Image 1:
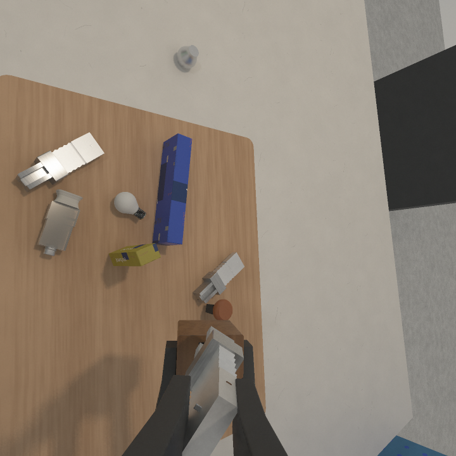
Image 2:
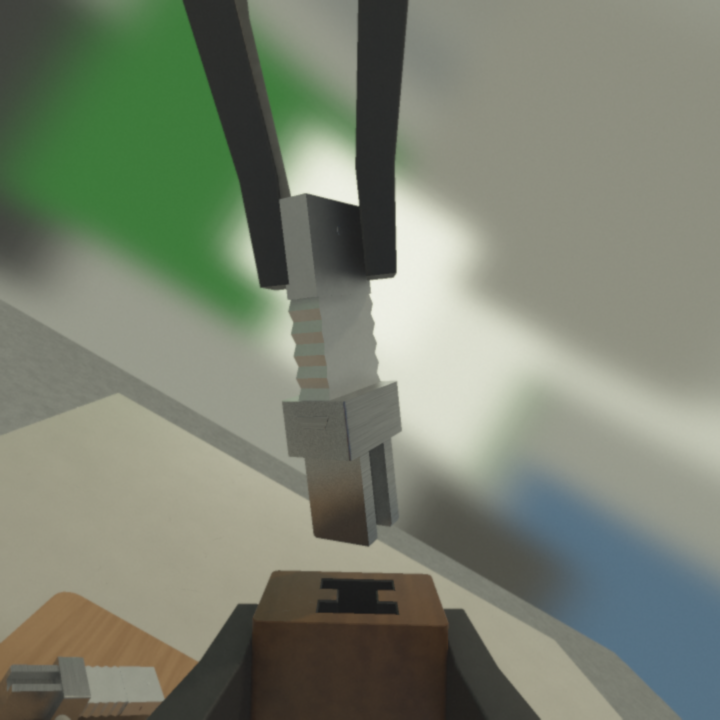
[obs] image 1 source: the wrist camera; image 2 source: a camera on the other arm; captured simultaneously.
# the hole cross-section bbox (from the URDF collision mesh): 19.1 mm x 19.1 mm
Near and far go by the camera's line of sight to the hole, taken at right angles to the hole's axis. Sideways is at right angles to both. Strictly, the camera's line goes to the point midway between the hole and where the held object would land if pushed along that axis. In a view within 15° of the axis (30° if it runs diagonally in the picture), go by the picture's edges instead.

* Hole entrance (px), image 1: [213, 357]
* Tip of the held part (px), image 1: [215, 344]
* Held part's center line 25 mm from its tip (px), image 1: [214, 360]
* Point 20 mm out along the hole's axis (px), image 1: [216, 366]
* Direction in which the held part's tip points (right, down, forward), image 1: [-0.02, 0.00, 1.00]
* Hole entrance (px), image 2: [357, 595]
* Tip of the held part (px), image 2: [357, 529]
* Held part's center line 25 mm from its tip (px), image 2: [348, 442]
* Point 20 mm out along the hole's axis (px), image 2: [359, 517]
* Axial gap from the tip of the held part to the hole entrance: 13.3 mm
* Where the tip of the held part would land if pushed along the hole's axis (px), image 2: [356, 576]
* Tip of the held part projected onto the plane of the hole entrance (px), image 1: [213, 339]
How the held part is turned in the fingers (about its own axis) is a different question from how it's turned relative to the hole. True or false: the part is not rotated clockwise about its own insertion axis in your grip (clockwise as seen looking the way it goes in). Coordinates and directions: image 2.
False
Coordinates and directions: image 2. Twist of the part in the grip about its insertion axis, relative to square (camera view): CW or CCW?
CW
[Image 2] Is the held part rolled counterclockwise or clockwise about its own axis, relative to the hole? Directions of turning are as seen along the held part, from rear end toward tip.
Clockwise
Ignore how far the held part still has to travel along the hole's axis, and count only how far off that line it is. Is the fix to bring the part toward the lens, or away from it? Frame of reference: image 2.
Toward the lens, 11.6 mm.
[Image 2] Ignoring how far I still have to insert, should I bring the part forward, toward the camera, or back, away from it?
I should bring it forward.
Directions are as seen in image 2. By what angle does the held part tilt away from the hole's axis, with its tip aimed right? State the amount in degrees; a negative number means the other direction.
7
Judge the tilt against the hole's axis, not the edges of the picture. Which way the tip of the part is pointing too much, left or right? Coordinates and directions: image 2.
It points too much to the right.
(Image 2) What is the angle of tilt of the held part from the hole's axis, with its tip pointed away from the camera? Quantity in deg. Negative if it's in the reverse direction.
7
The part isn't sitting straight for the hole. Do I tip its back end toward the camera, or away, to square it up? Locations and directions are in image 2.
Away
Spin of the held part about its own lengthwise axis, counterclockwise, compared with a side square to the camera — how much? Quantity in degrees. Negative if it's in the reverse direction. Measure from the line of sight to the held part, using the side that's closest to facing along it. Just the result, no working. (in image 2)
-33
